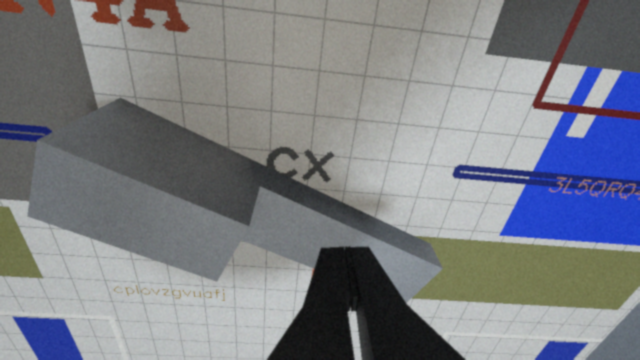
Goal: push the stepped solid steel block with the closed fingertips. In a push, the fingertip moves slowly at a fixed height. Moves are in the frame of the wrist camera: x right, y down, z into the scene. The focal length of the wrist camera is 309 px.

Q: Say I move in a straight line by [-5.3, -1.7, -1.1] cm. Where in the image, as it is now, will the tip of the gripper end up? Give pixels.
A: [170, 207]

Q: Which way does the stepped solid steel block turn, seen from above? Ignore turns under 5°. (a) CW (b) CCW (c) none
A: b
